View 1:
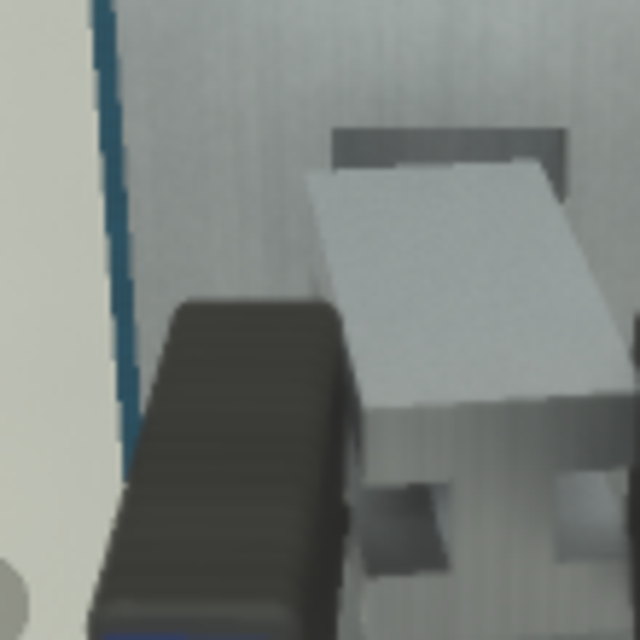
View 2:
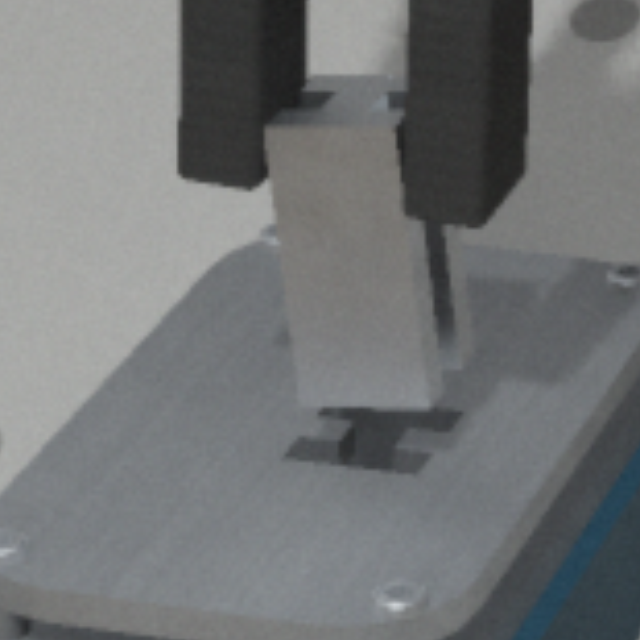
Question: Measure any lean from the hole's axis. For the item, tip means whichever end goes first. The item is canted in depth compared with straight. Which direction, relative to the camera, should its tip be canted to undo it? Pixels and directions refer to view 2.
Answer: Away from the camera
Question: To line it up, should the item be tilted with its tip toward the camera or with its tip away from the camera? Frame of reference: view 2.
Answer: Tilt it 3° with its tip away from the camera.
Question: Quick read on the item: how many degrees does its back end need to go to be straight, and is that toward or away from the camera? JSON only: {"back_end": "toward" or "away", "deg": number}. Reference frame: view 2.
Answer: {"back_end": "toward", "deg": 3}
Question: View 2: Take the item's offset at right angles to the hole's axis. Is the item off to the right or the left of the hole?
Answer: It's off to the right.
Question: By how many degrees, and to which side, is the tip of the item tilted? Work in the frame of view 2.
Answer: 5° to the right
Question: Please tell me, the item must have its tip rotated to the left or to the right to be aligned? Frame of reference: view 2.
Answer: To the left.
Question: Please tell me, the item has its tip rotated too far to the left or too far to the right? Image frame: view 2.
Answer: Too far to the right.
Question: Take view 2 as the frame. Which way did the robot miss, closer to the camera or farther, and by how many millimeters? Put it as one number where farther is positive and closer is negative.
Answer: -1.3 mm
